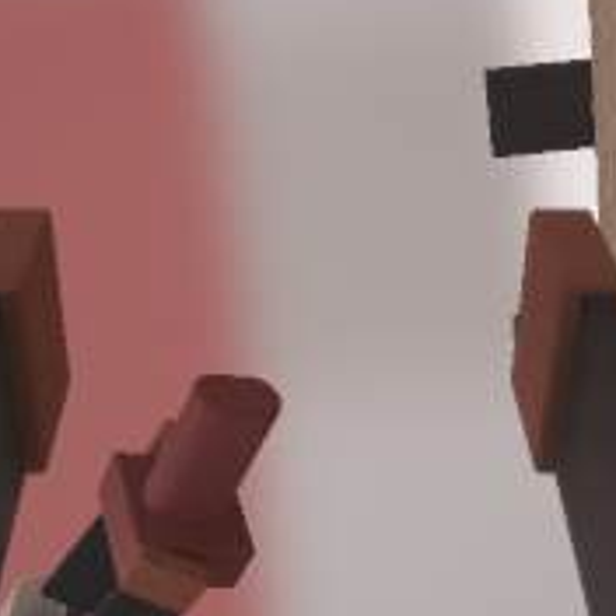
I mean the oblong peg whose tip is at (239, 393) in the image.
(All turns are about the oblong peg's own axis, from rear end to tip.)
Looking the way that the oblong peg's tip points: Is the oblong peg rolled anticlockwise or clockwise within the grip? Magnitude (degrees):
Clockwise, 21 deg
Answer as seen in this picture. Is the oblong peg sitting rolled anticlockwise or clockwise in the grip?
Anticlockwise
